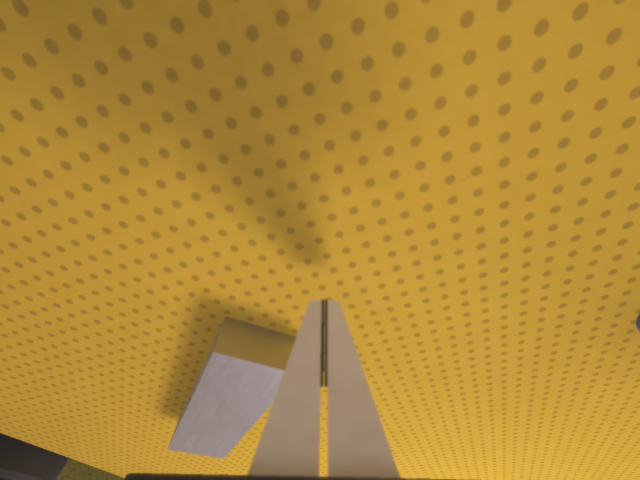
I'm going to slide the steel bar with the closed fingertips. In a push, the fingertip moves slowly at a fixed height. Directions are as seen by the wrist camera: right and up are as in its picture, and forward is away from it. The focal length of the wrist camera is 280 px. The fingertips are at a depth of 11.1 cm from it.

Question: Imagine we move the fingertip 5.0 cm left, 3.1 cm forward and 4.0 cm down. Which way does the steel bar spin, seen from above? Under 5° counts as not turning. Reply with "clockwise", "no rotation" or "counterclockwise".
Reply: counterclockwise
